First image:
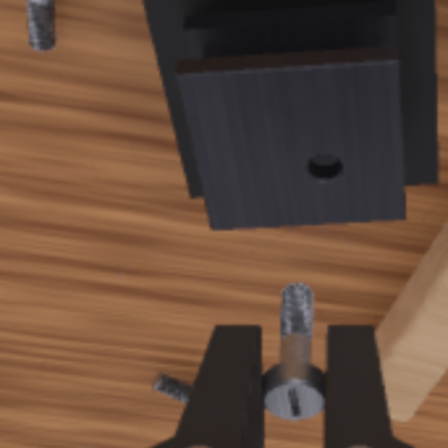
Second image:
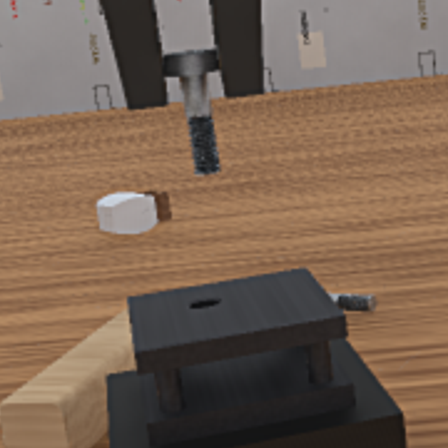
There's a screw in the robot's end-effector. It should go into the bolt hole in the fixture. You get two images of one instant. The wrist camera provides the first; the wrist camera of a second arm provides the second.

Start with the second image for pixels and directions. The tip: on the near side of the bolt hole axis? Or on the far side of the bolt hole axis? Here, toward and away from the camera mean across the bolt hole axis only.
Far side
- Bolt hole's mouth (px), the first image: (324, 169)
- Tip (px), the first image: (297, 292)
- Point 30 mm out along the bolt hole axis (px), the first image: (322, 278)
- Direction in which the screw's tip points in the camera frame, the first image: [-0.01, -0.75, 0.67]
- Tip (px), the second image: (208, 173)
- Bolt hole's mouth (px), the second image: (203, 302)
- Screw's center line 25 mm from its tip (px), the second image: (189, 54)
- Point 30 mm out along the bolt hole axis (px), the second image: (182, 163)
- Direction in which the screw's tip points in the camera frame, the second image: [0.11, 0.96, 0.25]
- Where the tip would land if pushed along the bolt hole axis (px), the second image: (225, 289)
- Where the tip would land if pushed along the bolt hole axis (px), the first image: (301, 199)
